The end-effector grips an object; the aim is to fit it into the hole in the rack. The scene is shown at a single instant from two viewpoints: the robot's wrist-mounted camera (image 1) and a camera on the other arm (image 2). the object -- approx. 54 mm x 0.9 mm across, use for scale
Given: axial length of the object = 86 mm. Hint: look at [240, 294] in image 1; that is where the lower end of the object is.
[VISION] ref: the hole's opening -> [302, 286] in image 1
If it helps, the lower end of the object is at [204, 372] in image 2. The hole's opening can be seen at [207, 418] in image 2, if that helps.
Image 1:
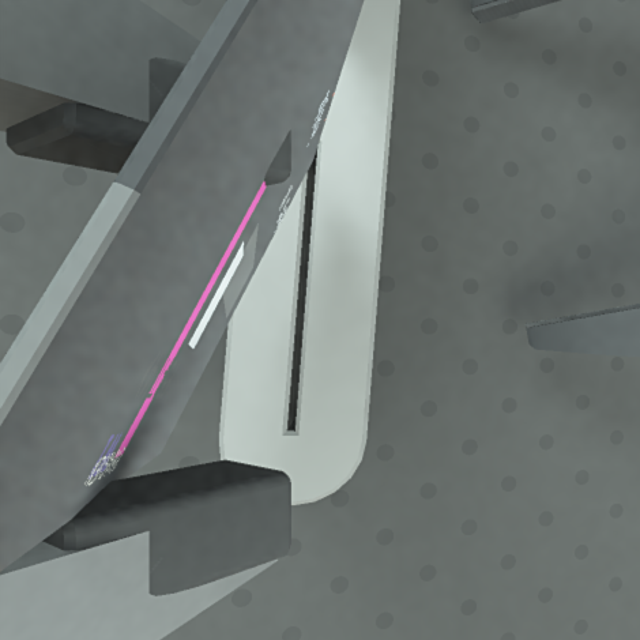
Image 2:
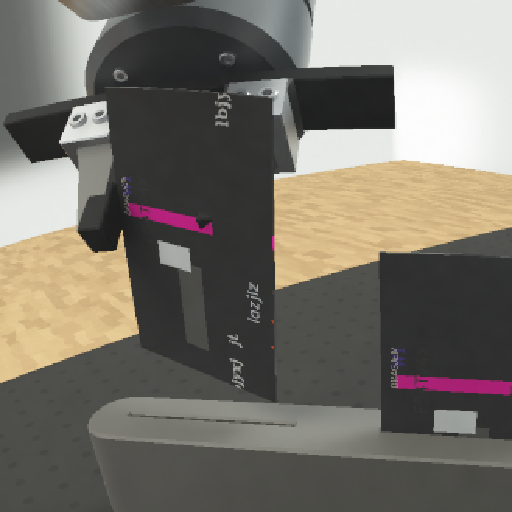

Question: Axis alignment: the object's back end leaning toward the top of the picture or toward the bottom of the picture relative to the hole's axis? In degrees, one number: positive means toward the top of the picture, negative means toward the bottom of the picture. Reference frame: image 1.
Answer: 6
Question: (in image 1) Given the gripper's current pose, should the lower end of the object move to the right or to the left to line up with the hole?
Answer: right
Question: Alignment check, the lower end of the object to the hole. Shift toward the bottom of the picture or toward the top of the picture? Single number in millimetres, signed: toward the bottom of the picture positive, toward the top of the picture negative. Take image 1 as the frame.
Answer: -2.0
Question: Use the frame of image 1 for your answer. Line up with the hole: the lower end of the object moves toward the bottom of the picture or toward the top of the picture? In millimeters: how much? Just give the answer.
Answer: up, 2.0 mm
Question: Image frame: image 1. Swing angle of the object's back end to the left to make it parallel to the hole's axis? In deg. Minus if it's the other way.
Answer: 9
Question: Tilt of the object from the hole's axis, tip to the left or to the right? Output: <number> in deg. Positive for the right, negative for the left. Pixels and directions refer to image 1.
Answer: -9
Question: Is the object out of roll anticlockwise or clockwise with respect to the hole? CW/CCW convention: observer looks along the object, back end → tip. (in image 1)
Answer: clockwise
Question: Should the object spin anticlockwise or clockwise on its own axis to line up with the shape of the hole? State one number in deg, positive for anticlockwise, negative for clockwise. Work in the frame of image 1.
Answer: 19
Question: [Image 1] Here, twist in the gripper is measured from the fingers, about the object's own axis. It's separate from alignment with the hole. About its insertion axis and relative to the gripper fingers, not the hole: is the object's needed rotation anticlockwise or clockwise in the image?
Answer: anticlockwise
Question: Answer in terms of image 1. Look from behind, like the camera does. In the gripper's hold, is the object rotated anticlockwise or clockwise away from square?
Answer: It's rotated clockwise by 24 degrees.
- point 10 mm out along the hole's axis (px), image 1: [297, 283]
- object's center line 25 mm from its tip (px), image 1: [240, 265]
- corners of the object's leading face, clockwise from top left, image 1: [304, 163], [309, 166], [165, 444], [159, 442]
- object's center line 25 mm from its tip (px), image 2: [196, 302]
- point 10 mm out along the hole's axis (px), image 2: [202, 389]
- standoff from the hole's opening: 11.4 mm
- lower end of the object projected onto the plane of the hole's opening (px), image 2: [209, 404]
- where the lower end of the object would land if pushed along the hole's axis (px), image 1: [251, 296]
